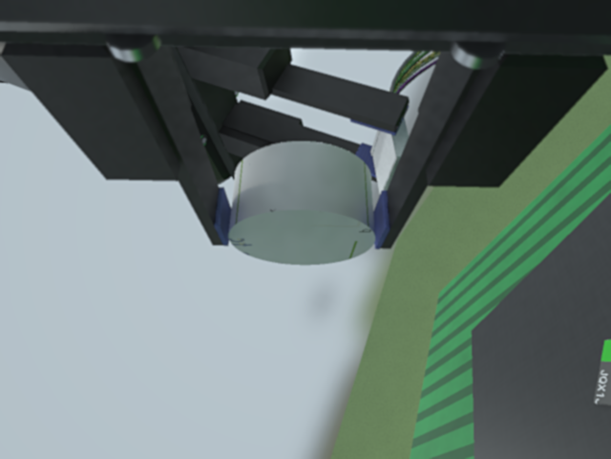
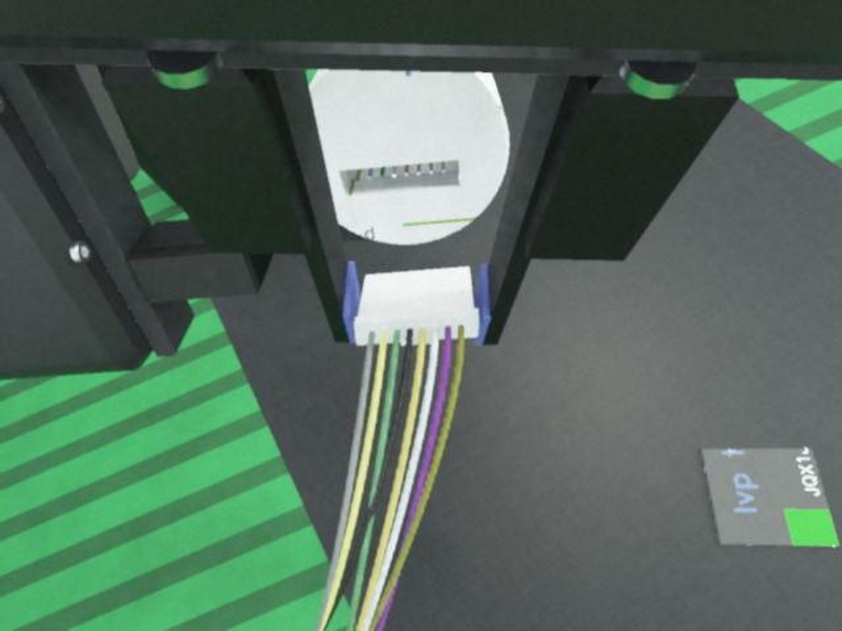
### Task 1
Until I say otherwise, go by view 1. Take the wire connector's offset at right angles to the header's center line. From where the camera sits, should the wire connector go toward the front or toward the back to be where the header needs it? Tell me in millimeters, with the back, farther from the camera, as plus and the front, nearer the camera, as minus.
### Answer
-5.1 mm
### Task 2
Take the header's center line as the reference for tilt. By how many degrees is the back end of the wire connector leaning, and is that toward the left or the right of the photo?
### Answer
5°, toward the left.
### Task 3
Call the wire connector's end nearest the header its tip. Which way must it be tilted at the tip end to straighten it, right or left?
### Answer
left
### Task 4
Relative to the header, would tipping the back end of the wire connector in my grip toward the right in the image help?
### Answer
Yes
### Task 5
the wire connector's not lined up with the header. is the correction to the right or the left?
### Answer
to the left
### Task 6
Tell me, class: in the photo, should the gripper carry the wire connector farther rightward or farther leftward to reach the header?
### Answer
It should carry it farther leftward.
